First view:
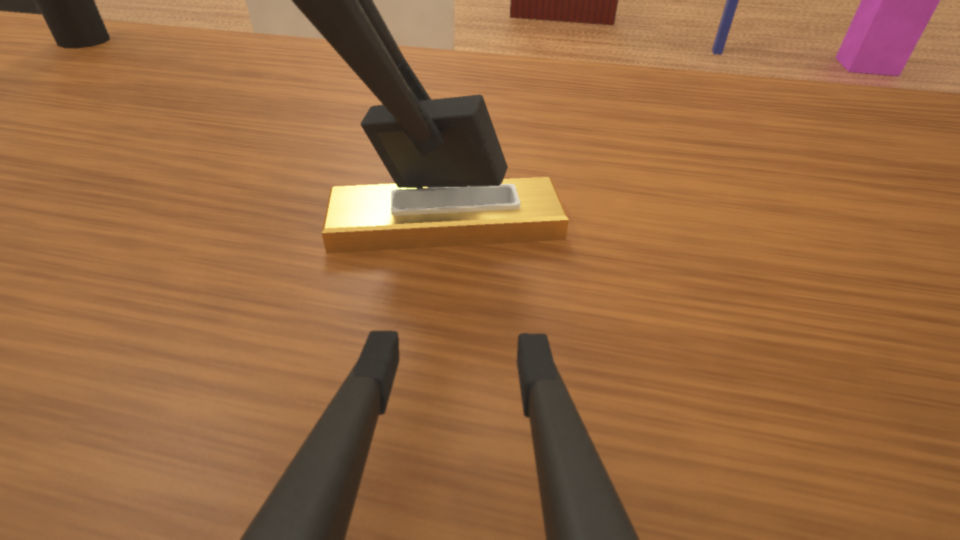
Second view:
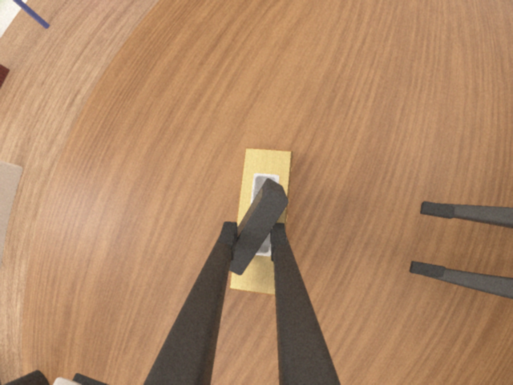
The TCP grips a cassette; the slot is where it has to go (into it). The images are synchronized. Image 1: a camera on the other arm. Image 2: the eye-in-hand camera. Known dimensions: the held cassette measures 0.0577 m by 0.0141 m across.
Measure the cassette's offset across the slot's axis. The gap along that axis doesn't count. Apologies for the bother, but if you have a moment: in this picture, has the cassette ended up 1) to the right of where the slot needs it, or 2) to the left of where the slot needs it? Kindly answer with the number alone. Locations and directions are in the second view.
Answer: 2
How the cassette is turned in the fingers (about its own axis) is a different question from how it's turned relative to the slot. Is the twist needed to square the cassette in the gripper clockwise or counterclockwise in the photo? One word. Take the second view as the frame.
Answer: counterclockwise
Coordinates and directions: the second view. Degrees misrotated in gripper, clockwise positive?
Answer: +29°
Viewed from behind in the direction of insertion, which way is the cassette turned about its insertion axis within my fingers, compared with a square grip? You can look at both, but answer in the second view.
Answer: Clockwise
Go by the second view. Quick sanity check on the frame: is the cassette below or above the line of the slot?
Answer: Below
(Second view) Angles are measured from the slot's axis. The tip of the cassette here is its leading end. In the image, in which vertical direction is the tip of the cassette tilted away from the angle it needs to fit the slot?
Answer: Up
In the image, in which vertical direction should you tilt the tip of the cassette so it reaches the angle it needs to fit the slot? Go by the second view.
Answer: Down
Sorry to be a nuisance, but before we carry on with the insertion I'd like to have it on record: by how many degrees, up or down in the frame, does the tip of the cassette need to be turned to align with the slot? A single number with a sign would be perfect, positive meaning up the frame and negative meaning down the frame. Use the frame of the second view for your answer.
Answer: -21°
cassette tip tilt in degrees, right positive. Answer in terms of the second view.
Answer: -6
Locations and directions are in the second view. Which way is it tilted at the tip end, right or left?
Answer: left
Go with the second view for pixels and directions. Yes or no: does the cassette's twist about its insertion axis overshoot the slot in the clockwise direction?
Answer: Yes
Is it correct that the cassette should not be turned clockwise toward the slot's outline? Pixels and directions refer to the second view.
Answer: Yes
